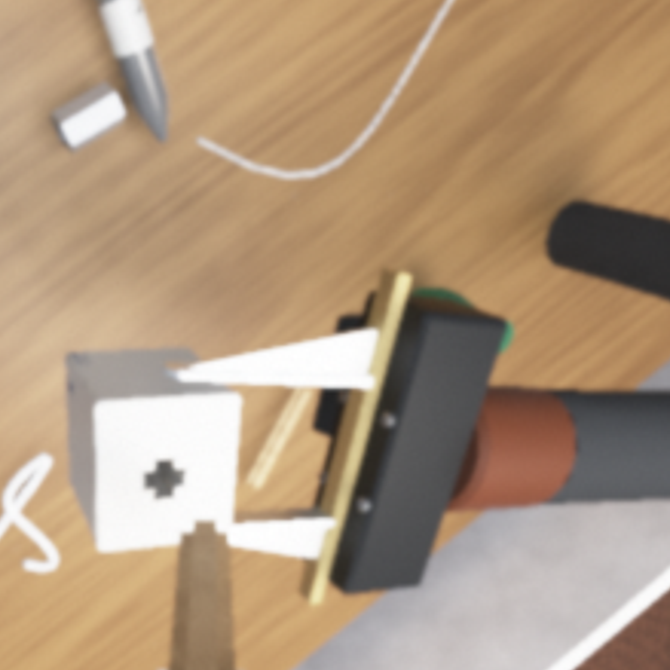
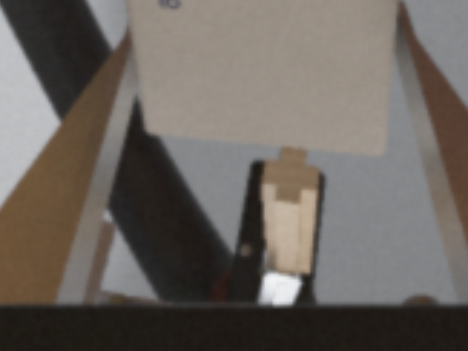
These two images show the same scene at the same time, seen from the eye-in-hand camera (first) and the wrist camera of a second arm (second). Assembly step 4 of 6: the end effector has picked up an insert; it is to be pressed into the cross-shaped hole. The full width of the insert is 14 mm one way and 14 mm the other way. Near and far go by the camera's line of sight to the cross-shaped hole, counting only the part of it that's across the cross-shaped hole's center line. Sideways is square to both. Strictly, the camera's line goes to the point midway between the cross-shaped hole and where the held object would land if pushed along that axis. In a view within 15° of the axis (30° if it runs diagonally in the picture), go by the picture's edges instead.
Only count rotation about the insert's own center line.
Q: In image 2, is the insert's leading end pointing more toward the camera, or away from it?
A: toward
